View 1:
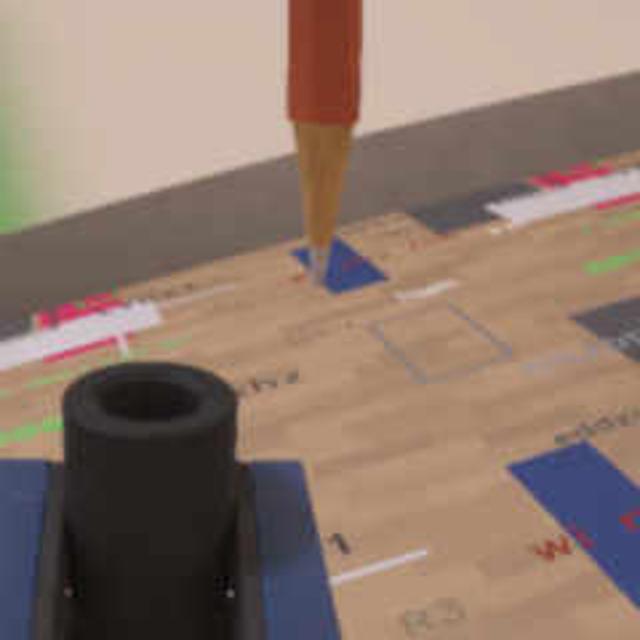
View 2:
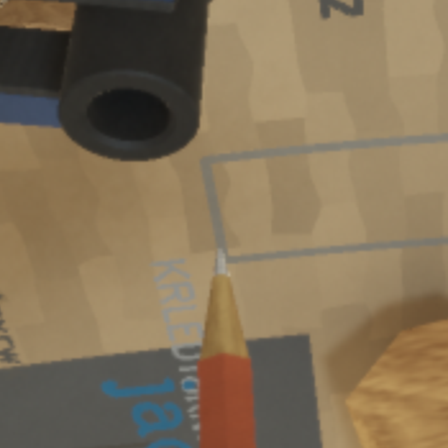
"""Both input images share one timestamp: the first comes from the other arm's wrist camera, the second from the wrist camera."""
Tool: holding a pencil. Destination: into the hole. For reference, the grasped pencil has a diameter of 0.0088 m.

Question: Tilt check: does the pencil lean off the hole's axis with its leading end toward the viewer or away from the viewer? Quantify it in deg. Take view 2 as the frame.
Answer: Away, 1°
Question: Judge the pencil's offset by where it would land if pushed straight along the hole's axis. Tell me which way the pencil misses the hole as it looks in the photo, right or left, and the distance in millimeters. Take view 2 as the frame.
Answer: Right, 15 millimeters
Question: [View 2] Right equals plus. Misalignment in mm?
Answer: 15 mm
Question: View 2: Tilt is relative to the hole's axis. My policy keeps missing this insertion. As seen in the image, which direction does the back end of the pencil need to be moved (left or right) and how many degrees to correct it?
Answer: Left, 5 degrees
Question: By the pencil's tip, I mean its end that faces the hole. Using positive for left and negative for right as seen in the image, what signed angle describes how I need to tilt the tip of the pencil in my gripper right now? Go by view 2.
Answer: -5°
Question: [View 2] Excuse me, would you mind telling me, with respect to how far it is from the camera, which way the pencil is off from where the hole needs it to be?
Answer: Too far from the camera
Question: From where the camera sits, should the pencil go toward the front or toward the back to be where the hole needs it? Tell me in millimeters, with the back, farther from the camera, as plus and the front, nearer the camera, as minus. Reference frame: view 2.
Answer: -19 mm
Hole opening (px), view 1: x=149, y=394
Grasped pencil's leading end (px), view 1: x=318, y=286
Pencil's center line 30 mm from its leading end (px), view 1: x=325, y=38
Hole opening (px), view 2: x=128, y=120
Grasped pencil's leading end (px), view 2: x=219, y=251
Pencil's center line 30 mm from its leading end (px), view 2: x=227, y=428
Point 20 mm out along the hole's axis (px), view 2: x=114, y=234
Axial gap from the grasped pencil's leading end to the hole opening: 9 mm
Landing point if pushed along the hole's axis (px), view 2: x=222, y=205
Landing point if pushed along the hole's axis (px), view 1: x=314, y=351
